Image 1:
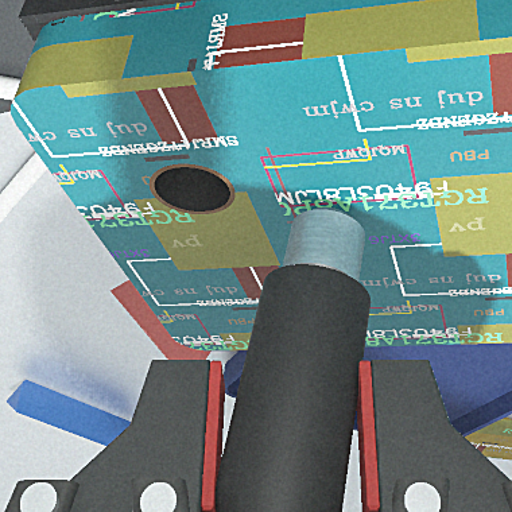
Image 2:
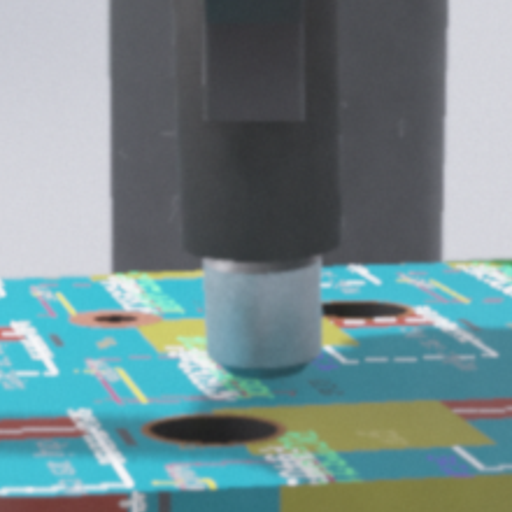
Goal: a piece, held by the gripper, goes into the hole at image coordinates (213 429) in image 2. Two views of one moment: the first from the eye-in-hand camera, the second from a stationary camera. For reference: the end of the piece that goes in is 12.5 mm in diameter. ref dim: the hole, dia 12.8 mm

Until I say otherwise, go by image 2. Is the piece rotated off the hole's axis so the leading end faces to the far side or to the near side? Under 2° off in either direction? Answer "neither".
Far side
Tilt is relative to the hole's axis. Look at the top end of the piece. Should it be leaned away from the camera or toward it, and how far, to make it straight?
Away from the camera, 6 degrees
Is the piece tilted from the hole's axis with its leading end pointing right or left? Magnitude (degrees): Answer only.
2° right
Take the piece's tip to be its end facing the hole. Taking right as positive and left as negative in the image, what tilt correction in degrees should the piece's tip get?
-2°
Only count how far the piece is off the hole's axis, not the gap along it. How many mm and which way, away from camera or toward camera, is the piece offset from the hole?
23.3 mm away from the camera.
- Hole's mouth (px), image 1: [192, 190]
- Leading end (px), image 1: [330, 222]
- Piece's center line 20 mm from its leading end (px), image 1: [310, 328]
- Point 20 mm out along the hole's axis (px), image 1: [172, 297]
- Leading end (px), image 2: [264, 367]
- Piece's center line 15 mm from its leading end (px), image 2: [261, 232]
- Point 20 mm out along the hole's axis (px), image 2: [214, 229]
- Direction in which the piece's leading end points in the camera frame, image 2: [0.05, 0.95, 0.32]
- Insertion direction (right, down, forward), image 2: [0.01, 0.97, 0.22]
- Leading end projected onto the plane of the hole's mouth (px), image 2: [264, 381]
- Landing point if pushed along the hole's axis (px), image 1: [330, 214]
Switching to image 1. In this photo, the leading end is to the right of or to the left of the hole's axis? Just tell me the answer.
Right
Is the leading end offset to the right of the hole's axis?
Yes
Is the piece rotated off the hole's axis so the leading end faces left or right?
Right
